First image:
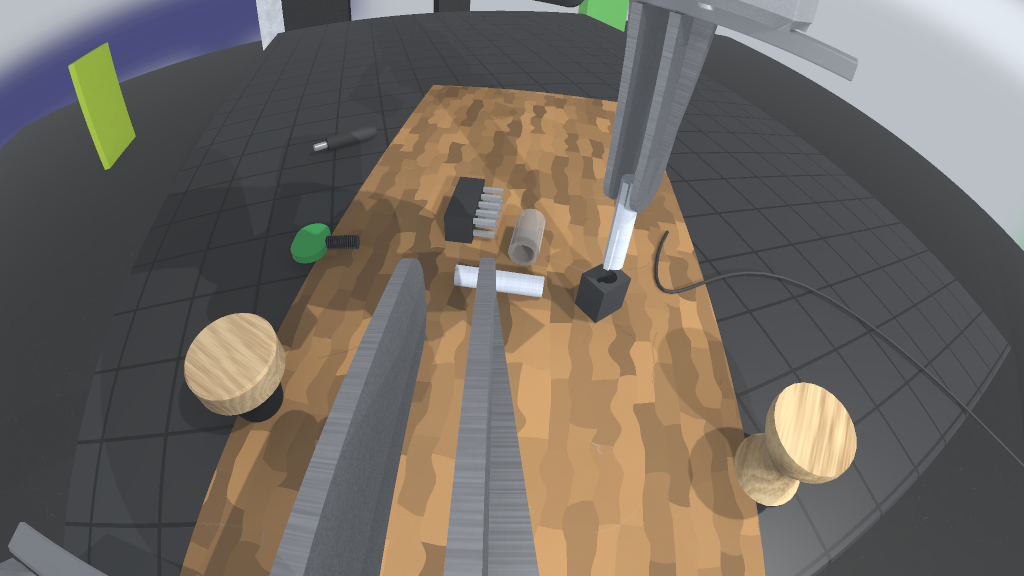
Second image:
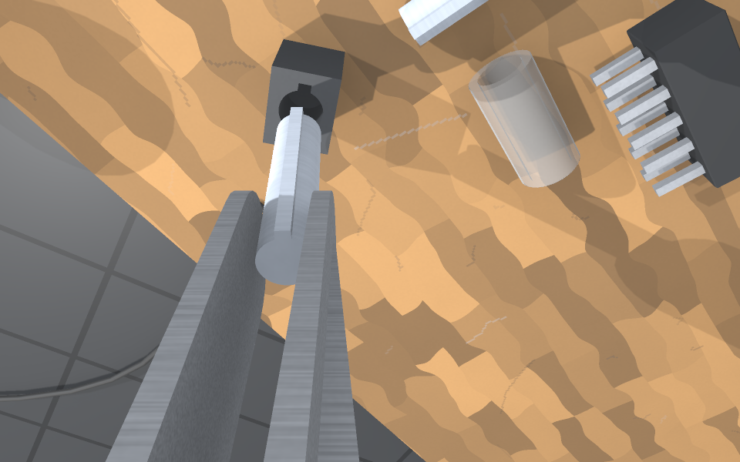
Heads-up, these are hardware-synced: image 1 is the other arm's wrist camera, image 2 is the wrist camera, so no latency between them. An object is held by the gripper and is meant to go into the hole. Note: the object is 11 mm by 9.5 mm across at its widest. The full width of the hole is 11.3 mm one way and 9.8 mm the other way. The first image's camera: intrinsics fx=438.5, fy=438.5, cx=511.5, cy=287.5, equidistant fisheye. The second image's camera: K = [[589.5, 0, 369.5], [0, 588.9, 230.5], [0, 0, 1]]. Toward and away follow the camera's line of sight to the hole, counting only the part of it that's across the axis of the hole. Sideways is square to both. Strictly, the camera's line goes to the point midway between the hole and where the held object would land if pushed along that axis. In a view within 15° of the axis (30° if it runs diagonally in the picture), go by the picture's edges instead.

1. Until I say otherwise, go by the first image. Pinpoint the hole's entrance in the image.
[606, 275]
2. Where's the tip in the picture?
[612, 263]
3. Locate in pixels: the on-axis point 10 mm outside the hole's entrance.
[611, 259]
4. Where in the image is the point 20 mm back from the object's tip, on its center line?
[622, 226]
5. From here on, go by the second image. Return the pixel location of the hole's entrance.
[300, 112]
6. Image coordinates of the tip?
[298, 134]
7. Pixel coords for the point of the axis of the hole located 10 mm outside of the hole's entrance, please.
[296, 130]
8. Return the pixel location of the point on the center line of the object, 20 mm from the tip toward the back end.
[293, 184]
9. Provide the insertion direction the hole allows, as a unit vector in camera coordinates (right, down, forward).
[0.00, -0.55, 0.83]
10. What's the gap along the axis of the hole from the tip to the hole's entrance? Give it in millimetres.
6.1 mm
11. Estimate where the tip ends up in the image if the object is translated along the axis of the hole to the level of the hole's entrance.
[301, 122]
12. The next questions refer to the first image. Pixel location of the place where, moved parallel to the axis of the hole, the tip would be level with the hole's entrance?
[609, 273]
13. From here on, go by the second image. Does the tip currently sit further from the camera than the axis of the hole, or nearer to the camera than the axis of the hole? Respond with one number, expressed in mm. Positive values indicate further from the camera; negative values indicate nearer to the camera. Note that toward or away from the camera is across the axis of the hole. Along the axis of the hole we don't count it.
2.4
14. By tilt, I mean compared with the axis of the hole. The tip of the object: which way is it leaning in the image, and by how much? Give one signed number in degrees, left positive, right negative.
4°
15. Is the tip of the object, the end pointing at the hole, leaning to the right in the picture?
No
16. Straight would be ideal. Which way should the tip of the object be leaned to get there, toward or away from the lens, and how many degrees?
Away from the lens, 3°
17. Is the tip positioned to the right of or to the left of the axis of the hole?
Right
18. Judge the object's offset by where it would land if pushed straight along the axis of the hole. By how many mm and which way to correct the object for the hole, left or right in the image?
0.7 mm left
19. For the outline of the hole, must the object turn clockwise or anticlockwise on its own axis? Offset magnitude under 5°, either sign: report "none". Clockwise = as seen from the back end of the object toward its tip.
Clockwise
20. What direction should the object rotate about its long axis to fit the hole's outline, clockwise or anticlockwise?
Clockwise
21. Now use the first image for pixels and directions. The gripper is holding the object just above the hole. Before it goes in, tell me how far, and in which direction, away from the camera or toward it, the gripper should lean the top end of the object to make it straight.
4 degrees, toward the camera
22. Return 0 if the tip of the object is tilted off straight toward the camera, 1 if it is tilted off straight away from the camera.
0
